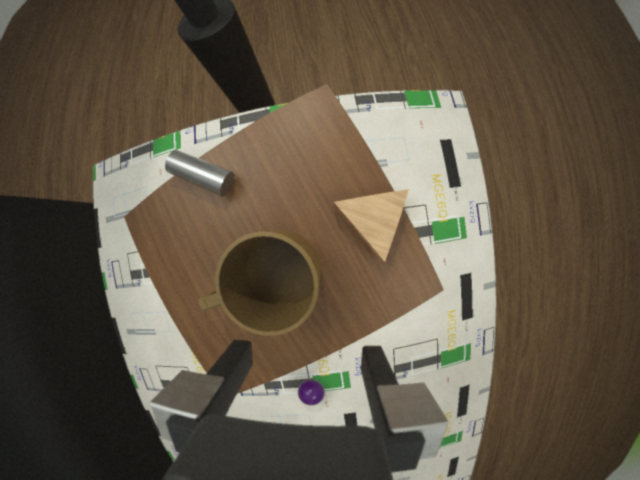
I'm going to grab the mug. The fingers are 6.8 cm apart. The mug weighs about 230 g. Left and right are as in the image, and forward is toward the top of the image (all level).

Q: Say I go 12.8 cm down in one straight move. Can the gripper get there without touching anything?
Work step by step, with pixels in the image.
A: Path of the gripper's tip: [306, 357] to [314, 302]
Height above the table: 13.8 cm to 1.0 cm
After 5.4 cm, a finger hits the mug at [255, 332].
Answer: No
